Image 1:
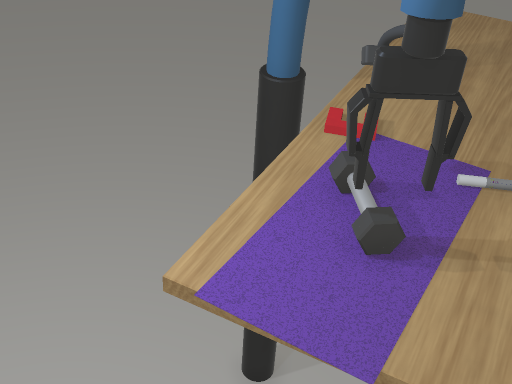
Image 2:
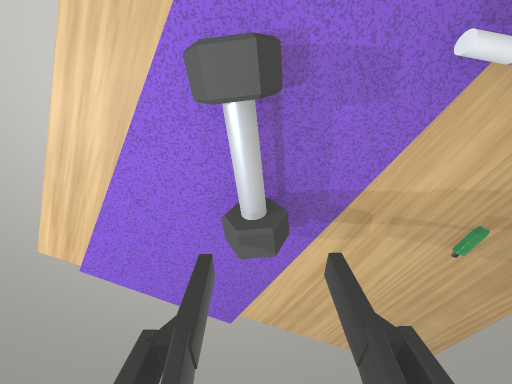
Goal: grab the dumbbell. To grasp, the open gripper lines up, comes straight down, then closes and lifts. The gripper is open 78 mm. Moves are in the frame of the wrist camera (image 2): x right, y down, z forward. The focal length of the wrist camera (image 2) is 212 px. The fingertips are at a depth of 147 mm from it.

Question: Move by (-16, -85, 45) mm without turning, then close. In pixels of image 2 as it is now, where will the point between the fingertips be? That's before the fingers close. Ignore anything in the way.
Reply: (249, 153)

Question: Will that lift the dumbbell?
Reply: Yes

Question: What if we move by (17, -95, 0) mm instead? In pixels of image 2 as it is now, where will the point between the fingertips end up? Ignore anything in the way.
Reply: (294, 128)

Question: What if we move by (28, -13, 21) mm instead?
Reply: (303, 239)

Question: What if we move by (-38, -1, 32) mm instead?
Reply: (222, 250)

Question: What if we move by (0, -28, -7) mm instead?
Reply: (270, 226)

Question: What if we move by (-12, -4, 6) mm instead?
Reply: (253, 256)

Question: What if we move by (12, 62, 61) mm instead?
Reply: (278, 307)

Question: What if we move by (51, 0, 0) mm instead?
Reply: (342, 265)

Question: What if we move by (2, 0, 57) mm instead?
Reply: (268, 244)
